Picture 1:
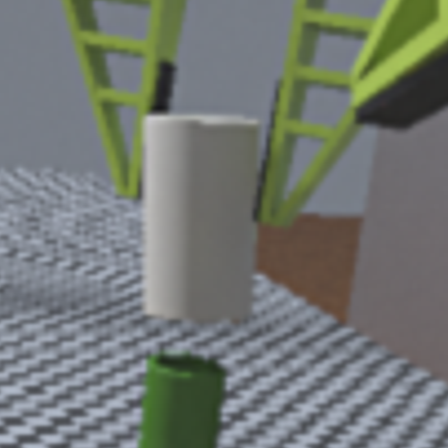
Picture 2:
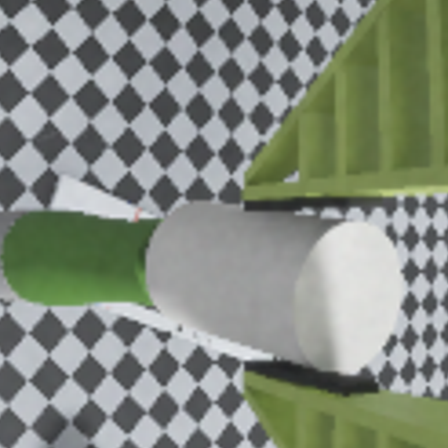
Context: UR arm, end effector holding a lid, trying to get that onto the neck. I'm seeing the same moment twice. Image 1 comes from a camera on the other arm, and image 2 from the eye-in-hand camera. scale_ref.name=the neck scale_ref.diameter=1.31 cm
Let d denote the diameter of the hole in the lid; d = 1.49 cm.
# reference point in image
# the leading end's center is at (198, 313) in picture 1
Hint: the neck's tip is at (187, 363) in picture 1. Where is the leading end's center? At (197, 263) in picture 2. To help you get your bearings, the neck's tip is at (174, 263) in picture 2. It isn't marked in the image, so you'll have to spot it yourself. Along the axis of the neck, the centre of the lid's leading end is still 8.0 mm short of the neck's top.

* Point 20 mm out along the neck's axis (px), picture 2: (266, 267)
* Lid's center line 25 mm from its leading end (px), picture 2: (323, 292)

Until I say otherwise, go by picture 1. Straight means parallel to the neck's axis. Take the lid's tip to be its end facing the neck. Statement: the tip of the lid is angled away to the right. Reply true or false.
true

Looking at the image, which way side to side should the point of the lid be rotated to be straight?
Left
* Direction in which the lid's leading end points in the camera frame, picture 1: [-0.03, 0.94, 0.35]
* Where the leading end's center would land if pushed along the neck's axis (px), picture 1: (193, 361)
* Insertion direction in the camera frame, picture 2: [-0.59, 0.00, 0.81]

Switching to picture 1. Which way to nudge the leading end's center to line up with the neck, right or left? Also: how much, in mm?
Left, 0.9 mm

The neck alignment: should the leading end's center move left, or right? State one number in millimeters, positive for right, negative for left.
-0.9
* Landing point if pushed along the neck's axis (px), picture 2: (163, 262)

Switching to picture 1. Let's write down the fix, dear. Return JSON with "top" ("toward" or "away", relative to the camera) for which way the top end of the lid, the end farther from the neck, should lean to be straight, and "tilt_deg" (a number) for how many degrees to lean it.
{"top": "toward", "tilt_deg": 4}

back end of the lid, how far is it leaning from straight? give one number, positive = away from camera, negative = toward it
+4°
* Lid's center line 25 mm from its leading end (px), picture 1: (202, 149)
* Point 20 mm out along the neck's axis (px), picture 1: (201, 239)

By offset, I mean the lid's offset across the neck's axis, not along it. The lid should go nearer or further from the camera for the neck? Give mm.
Nearer, 1.7 mm.
